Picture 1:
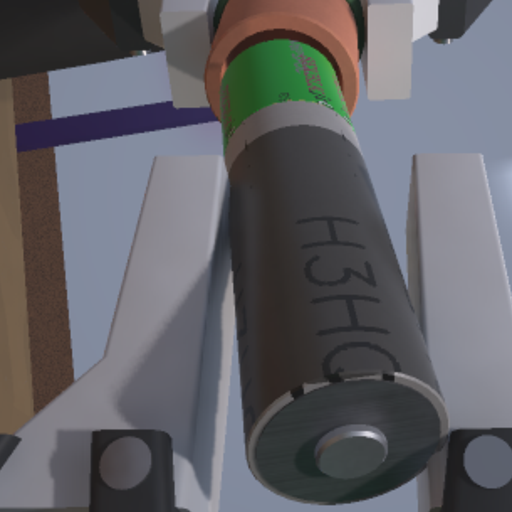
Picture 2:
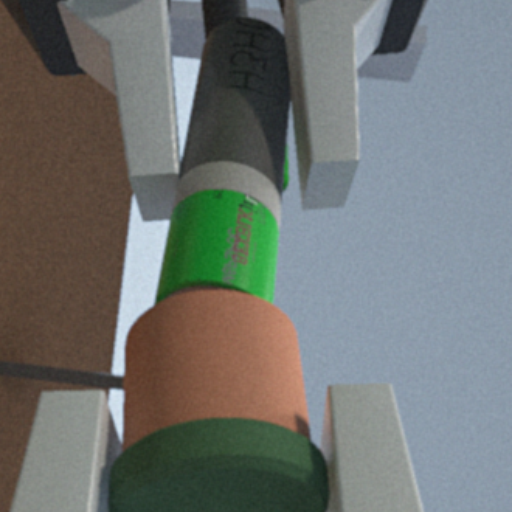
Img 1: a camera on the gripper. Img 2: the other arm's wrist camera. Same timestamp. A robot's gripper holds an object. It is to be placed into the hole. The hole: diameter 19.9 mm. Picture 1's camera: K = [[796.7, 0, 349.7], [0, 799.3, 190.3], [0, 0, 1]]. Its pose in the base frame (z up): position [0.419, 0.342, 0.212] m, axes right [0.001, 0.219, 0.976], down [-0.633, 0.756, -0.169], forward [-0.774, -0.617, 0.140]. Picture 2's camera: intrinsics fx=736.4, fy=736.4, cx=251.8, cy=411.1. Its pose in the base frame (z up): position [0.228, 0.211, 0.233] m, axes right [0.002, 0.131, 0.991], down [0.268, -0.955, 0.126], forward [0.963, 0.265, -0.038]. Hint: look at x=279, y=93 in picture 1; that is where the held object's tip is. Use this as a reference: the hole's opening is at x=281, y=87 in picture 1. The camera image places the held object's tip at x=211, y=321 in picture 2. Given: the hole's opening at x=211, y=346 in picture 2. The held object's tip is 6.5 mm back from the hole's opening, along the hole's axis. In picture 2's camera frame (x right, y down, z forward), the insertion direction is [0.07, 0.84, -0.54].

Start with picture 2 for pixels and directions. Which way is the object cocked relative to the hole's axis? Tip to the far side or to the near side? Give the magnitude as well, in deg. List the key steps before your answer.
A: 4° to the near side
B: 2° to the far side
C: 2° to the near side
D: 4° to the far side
Tip at x=211, y=321
50 mm back along its center line: x=240, y=109
If it were straight, that would be at x=200, y=119
The difference has a component of 10.0 px to the near side
At about 4.68 px/mm, that's 10.0 / 4.68 = 2.1 mm
Its tail end leans asin(2.1 / 50) = 2° that way, so its tip points to the far side
So: B

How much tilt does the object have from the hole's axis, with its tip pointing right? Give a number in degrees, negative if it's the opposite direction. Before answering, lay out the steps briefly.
Tip at x=211, y=321
50 mm back along its center line: x=240, y=109
If it were straight, that would be at x=200, y=119
The difference has a component of 41.0 px right
At about 5.29 px/mm, that's 41.0 / 5.29 = 7.8 mm
Its tail end leans asin(7.8 / 50) = 9° that way, so its tip points left
So: -9

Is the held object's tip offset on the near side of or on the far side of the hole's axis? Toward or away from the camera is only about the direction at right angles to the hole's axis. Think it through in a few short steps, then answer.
Picture 2: tip at x=211, y=321, hole at x=211, y=346
Picture 1: tip at x=279, y=93, hole at x=281, y=87
Let g be the gap along the axis, d the offset away from picture 2's camera, and s the offset to the right in picture 2
s ≈ 0.2 mm
In picture 2 it looks 3.8 mm out along the axis: 0.79 g - 0.62 d = 3.8
In picture 1 it looks 1.0 mm out along the axis: 0.44 g - 0.88 d - 0.19 s = 1.0
Solving: g = 6.4 mm, d = 2.0 mm
So: Far side
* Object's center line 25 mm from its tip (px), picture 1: x=298, y=186
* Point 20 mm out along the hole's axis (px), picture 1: x=273, y=150
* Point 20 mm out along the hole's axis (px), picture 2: x=206, y=248
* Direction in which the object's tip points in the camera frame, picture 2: [-0.08, 0.86, -0.51]
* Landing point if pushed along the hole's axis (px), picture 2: x=213, y=355
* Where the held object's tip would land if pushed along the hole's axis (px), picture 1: x=282, y=75
